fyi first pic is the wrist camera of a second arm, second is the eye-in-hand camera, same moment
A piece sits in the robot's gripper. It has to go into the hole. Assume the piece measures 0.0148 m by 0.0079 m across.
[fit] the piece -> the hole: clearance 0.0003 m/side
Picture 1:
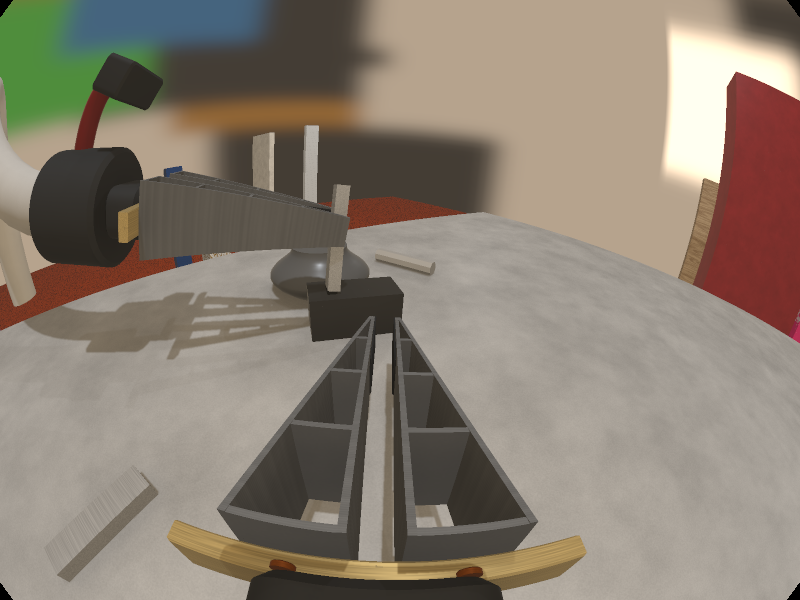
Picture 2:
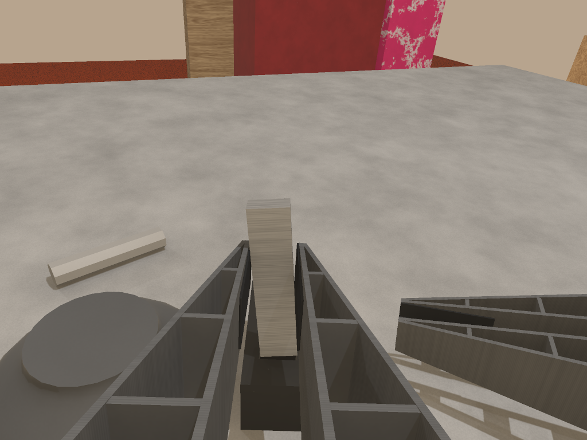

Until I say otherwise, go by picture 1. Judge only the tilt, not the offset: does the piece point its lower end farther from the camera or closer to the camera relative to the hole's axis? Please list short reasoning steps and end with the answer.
If it were straight, the piece would be seen about 65° from end-on
It's seen about 72° from end-on
Its top leans 72 - 65 = 7° farther from the camera, so its lower end points closer to the camera
=> closer
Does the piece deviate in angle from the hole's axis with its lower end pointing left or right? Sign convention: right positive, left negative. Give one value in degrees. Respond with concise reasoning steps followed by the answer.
Lower end at [332, 287]
50 mm back along its center line: [339, 209]
If it were straight, that would be at [332, 210]
The difference has a component of 7.1 px right
At about 1.66 px/mm, that's 7.1 / 1.66 = 4.3 mm
Its top leans asin(4.3 / 50) = 5° that way, so its lower end points left
=> -5
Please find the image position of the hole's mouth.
[332, 289]
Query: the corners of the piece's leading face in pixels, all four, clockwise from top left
[325, 283], [336, 284], [340, 291], [327, 291]
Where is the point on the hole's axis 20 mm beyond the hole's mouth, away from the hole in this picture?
[332, 260]
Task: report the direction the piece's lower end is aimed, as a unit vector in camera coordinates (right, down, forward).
[-0.13, 0.94, 0.33]
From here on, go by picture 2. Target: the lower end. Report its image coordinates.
[279, 349]
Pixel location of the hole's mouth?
[278, 351]
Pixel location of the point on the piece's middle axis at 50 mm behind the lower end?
[271, 242]
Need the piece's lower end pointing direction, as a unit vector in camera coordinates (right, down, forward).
[0.04, 0.90, 0.43]
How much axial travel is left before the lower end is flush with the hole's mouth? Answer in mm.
1.3 mm
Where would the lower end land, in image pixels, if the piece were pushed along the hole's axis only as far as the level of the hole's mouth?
[278, 351]
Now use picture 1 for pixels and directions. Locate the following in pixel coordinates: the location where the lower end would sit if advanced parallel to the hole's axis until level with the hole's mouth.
[332, 289]
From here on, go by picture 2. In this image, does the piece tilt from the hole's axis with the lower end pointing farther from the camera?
no
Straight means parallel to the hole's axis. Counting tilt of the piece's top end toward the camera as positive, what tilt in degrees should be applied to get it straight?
6°
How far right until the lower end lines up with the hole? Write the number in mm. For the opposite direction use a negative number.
-0.2
